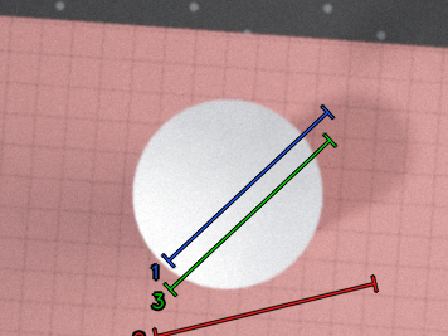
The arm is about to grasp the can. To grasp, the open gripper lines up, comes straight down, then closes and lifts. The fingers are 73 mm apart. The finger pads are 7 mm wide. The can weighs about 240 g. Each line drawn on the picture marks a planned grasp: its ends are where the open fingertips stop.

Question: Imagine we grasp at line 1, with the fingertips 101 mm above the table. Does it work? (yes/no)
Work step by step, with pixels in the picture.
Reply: Open fingertips: [168, 260] and [327, 112]
Way in: clear.
The fingers overlap it by 33 mm from their tips.
Width at the pads: 53 mm
Once gripped, the pads press on it head-on.
Weight: about 240 g
Center of mass: [243, 202], 1 mm horizontally from the middle of where it's gripped
The pads can hold that.
Answer: yes
